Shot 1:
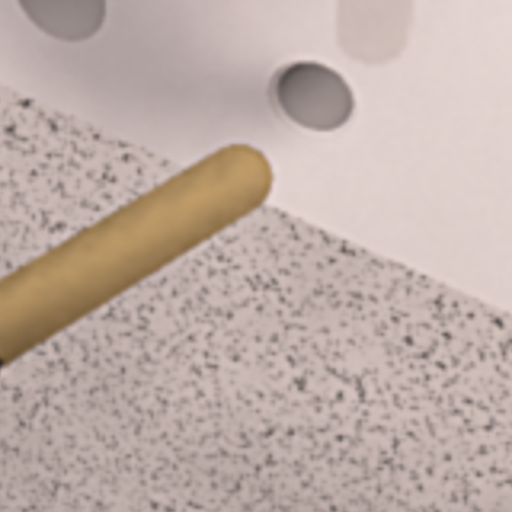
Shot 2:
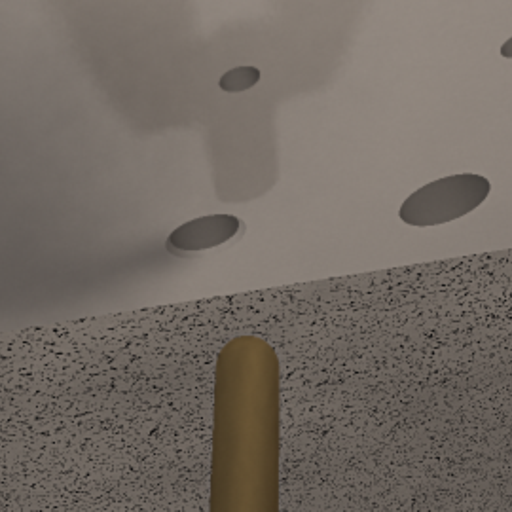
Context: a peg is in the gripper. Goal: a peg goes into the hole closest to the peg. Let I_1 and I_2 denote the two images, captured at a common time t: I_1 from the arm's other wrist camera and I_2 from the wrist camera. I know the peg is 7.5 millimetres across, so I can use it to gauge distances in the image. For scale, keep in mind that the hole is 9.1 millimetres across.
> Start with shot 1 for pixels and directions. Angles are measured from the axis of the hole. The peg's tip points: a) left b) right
b
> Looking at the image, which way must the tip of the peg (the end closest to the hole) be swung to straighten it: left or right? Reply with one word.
left
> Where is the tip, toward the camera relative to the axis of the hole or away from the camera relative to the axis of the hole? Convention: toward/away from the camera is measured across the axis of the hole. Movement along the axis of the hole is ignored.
toward
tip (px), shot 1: [259, 165]
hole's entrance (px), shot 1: [311, 100]
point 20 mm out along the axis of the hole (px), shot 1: [230, 206]
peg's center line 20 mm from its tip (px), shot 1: [126, 247]
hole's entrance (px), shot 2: [206, 236]
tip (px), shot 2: [248, 340]
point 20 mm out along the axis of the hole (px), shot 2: [244, 381]
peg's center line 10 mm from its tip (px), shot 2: [246, 418]
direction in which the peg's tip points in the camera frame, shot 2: [0.03, -0.74, 0.67]
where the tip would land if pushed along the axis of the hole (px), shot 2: [215, 220]
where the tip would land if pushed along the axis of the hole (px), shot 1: [326, 78]
